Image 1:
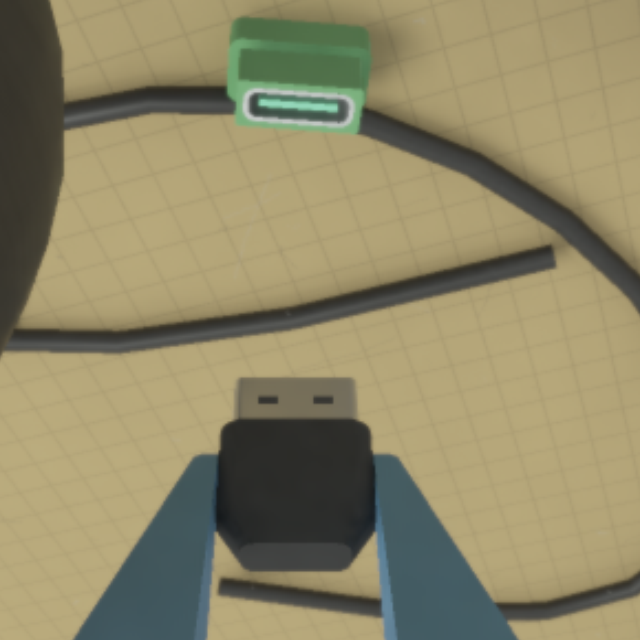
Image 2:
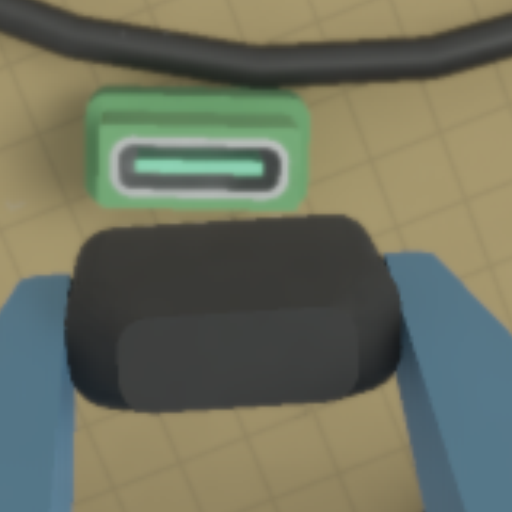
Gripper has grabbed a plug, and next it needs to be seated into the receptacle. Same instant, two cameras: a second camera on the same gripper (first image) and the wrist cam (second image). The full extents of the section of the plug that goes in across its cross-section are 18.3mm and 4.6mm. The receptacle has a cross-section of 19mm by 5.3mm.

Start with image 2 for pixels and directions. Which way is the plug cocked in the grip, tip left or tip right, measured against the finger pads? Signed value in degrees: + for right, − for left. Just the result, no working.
0
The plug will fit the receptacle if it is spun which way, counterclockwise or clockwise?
clockwise
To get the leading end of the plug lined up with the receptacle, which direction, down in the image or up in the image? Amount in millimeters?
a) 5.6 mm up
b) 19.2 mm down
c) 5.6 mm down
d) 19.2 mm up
c
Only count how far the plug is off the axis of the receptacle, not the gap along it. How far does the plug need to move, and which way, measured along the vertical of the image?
5.6 mm toward the bottom
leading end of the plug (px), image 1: (295, 386)
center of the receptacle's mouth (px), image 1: (298, 107)
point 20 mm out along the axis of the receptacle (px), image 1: (298, 169)
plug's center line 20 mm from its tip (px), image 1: (295, 487)
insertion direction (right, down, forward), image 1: [0.00, -0.70, 0.72]
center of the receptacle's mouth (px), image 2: (199, 168)
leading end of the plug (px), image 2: (220, 247)
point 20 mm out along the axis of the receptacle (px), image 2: (203, 200)
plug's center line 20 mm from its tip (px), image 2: (230, 311)
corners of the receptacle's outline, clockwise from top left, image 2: (118, 143), (281, 147), (280, 192), (117, 188)
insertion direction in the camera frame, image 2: [-0.04, -0.24, 0.97]
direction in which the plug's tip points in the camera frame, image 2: [-0.04, -0.24, 0.97]
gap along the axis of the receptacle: 68.8 mm
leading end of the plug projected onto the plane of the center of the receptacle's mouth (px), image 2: (201, 120)
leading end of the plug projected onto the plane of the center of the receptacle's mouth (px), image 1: (295, 133)
